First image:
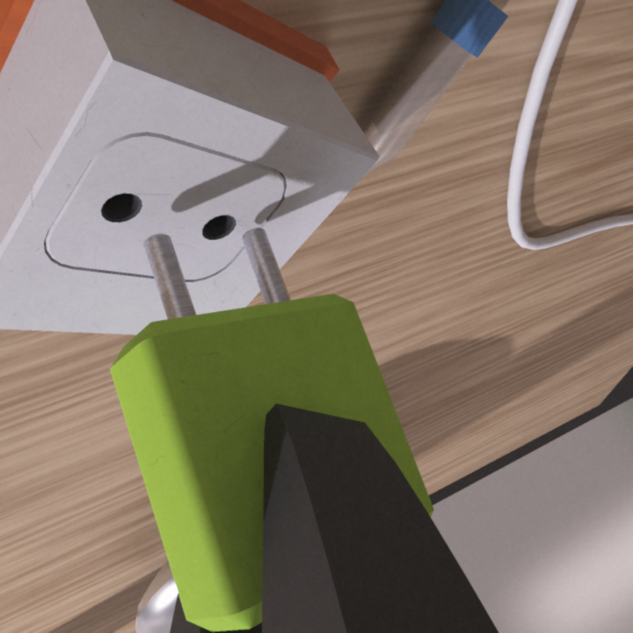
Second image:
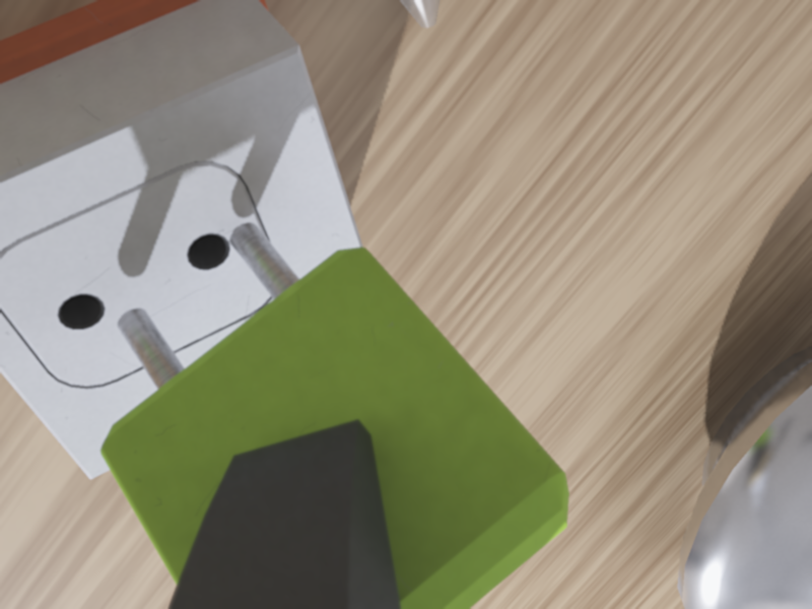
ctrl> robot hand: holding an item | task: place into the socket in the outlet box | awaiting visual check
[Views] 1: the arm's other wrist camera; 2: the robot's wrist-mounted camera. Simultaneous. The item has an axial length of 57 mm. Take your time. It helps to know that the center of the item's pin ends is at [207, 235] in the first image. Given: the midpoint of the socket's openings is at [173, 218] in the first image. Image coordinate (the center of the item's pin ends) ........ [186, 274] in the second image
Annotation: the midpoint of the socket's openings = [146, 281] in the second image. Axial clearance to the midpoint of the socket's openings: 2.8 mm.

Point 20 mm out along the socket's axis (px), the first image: [218, 315]
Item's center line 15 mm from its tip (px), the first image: [236, 318]
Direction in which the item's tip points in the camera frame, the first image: [-0.34, -0.92, 0.19]
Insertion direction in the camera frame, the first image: [-0.42, -0.79, 0.45]
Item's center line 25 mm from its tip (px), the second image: [282, 406]
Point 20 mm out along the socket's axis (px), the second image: [184, 374]
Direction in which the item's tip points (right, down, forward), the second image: [-0.58, -0.67, 0.45]
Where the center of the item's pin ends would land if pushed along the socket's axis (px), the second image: [181, 263]
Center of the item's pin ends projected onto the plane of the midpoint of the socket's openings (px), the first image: [201, 222]
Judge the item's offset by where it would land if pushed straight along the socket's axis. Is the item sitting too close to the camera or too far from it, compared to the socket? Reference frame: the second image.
Too close
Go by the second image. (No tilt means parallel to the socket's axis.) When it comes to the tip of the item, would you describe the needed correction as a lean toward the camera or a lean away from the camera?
Away
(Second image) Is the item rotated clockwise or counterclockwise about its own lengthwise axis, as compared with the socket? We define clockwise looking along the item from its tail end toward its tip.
Counterclockwise
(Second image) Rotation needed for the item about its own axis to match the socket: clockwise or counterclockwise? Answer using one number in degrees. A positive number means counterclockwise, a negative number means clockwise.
-10
